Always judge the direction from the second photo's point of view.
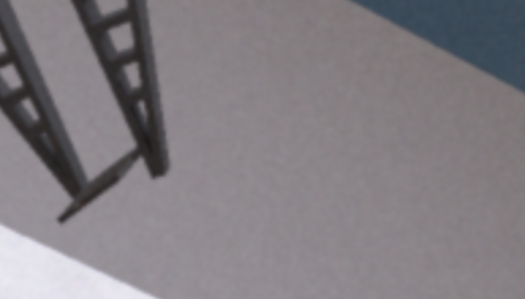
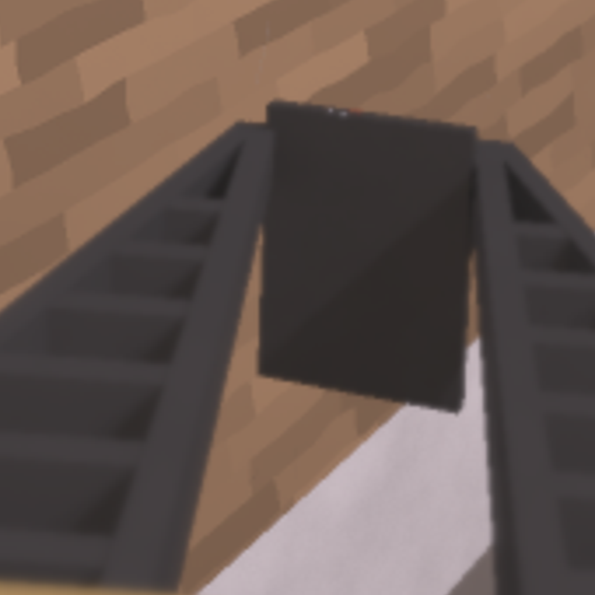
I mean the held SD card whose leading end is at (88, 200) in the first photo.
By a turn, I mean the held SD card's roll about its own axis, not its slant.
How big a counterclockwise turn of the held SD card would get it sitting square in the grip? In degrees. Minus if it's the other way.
+18

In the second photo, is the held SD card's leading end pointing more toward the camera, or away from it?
away
